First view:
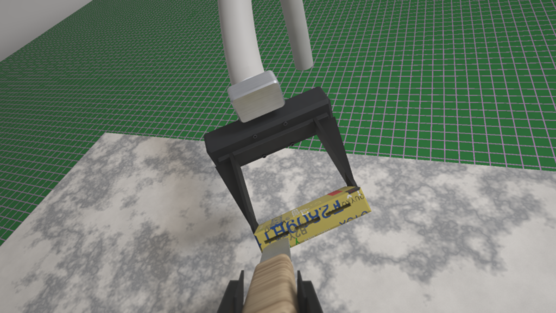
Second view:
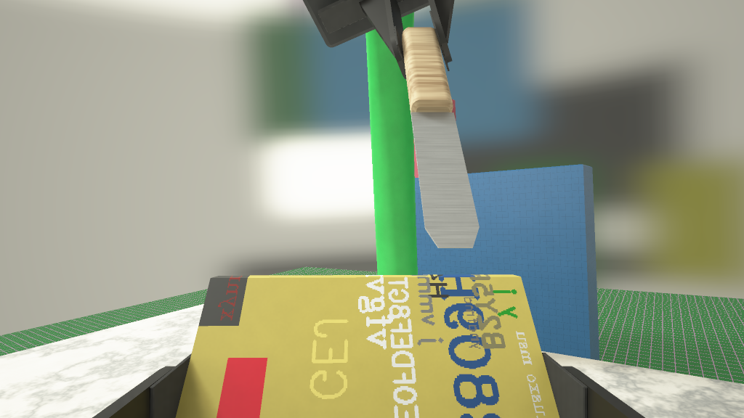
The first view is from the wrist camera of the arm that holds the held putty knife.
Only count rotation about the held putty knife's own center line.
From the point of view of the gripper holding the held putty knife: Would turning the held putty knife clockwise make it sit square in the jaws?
Yes
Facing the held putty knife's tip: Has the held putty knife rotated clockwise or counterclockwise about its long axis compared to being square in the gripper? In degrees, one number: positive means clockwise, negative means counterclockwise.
24
